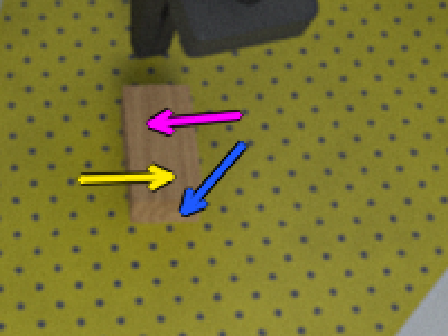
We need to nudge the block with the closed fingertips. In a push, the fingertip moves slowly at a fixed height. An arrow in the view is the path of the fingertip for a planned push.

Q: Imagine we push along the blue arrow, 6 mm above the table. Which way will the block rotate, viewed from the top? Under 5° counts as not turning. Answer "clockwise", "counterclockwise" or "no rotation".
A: clockwise
